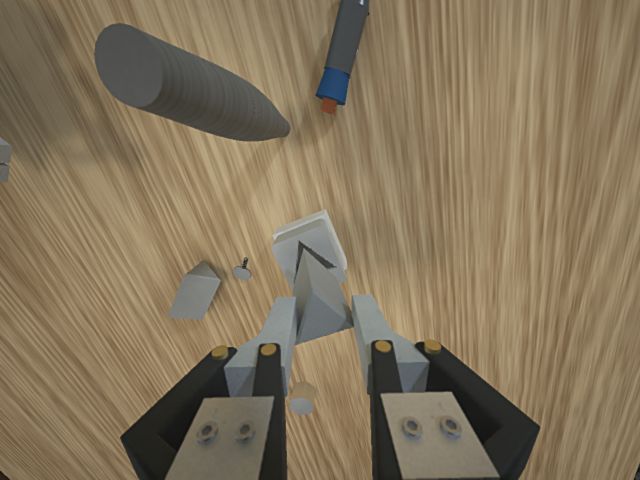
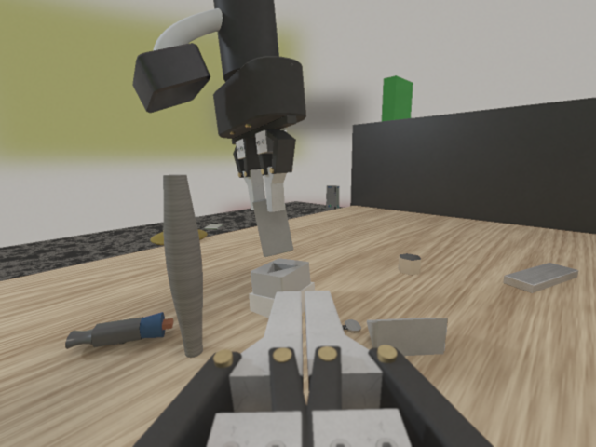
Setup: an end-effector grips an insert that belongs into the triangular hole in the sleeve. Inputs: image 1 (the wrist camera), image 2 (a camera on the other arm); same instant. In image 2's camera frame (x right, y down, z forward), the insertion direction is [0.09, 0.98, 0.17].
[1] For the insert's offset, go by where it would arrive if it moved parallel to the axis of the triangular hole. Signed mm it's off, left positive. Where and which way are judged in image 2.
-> 1.5 mm

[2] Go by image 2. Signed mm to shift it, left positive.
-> -1.5 mm

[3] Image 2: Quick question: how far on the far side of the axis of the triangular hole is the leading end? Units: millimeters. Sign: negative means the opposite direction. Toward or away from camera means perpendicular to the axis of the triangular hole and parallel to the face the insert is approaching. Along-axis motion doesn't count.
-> 0.9

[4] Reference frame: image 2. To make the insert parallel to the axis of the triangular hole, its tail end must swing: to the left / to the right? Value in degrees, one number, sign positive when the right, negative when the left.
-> 5

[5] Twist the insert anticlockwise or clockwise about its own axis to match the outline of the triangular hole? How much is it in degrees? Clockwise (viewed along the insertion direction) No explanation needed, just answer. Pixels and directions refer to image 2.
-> 8 deg anticlockwise

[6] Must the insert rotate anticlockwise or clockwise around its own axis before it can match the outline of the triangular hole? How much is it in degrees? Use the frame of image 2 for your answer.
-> 8 deg anticlockwise

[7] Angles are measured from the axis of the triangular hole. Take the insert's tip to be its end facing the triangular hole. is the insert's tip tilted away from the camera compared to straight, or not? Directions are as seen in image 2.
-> no

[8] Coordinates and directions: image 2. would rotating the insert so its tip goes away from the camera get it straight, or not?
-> yes
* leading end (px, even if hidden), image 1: (310, 271)
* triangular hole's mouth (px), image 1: (309, 264)
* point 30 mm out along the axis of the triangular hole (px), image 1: (307, 286)
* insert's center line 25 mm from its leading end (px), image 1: (315, 290)
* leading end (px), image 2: (277, 253)
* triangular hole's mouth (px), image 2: (280, 266)
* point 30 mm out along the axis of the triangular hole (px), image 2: (276, 235)
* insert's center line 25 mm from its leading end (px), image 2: (271, 227)
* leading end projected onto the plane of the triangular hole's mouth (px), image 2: (278, 266)
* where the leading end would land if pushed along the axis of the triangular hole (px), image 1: (311, 262)

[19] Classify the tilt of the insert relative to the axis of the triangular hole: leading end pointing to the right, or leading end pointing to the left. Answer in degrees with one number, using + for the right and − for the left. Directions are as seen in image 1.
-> -7

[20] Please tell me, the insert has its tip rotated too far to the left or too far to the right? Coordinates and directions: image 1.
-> Too far to the left.
